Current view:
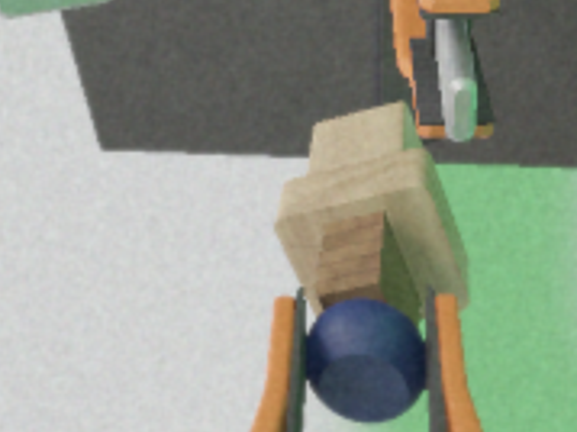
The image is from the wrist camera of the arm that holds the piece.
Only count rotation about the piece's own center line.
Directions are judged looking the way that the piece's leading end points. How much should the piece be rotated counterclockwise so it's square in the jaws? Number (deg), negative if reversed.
-18.4
